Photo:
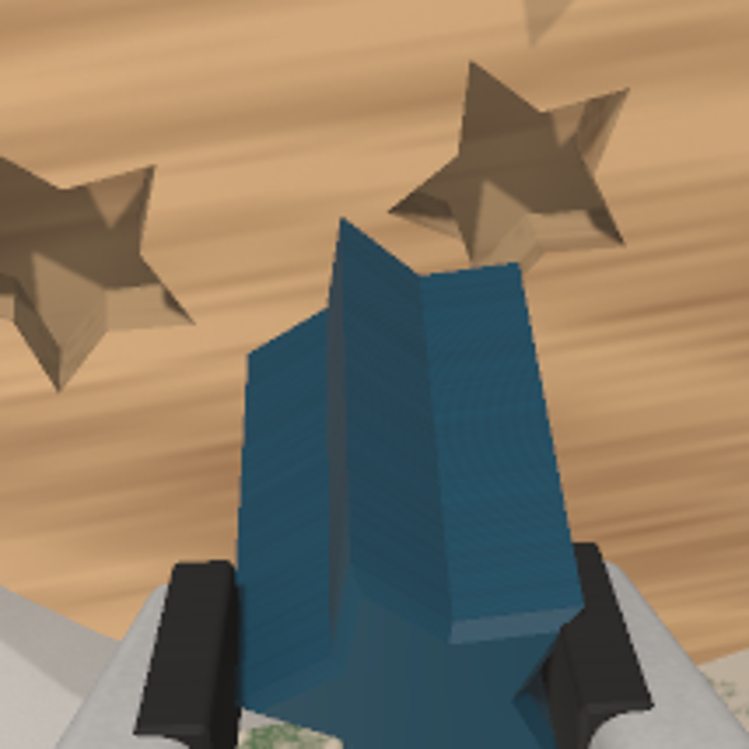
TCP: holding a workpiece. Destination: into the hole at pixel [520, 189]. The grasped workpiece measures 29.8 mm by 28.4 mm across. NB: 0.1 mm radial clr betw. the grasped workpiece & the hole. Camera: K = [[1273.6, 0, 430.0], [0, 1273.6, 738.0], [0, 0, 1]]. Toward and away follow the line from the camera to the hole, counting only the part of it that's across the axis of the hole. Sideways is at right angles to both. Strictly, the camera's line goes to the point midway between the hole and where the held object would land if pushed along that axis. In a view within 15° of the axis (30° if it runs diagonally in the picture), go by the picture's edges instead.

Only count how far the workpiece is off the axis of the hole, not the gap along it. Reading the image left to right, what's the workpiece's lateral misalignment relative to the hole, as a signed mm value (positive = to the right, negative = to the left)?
-19 mm
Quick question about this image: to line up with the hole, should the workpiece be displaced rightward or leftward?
It should be displaced rightward.
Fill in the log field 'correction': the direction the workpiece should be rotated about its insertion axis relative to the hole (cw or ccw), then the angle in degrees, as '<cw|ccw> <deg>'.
ccw 4
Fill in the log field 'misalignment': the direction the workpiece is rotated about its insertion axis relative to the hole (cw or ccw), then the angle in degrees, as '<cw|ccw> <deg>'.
cw 4
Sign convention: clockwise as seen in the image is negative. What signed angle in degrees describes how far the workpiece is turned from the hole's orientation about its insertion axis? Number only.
-4
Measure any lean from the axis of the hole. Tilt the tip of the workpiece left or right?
Left
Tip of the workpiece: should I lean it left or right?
Left.
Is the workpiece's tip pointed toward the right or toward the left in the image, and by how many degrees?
Toward the right, 7°
